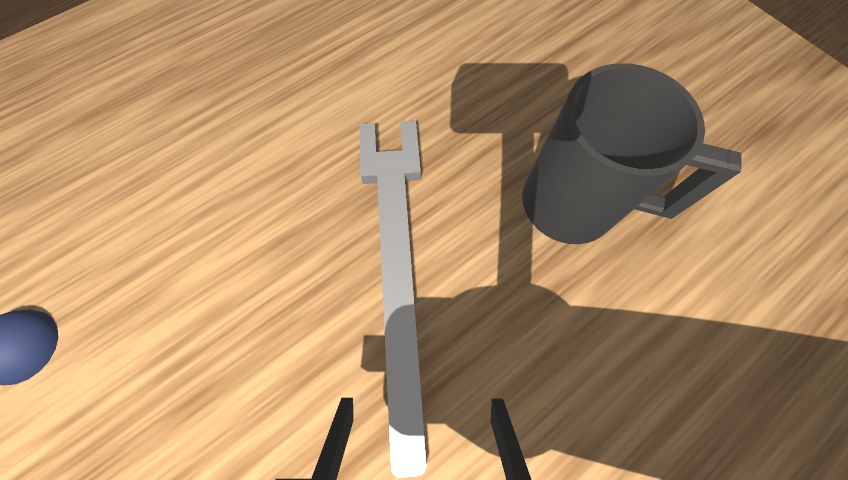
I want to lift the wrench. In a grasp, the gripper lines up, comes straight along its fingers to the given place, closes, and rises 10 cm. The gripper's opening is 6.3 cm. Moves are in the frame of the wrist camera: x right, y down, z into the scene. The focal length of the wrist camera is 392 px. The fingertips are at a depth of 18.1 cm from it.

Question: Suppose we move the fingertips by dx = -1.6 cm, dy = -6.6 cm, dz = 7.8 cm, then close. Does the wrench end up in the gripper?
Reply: Yes
